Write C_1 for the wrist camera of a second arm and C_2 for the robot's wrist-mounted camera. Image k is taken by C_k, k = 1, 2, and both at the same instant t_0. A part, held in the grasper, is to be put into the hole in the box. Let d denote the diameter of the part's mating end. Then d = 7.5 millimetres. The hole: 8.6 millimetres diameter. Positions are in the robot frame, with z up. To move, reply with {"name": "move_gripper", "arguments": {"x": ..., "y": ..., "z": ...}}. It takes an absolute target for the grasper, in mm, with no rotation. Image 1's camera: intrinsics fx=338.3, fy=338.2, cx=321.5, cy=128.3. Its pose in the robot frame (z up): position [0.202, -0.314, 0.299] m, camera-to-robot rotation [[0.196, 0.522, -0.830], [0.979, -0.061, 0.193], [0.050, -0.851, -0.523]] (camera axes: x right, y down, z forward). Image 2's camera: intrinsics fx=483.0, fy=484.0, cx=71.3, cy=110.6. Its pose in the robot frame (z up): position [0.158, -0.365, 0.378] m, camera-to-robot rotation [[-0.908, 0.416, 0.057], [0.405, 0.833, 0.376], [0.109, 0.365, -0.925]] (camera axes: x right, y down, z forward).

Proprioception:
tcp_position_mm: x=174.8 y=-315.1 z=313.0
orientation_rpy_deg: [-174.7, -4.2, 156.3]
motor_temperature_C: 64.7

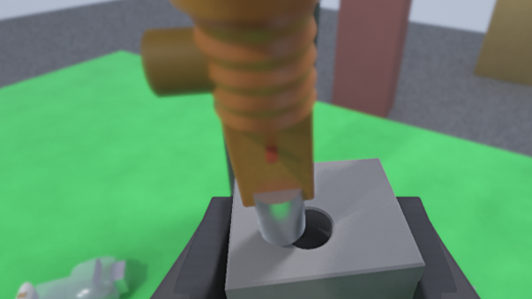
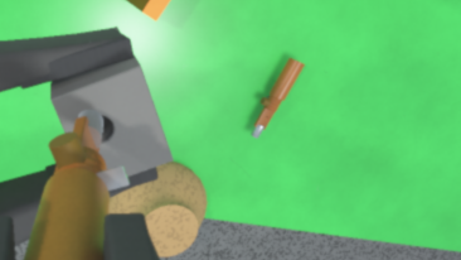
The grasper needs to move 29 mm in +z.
{"name": "move_gripper", "arguments": {"x": 174.8, "y": -315.1, "z": 342.0}}

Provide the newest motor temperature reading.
64.7 C
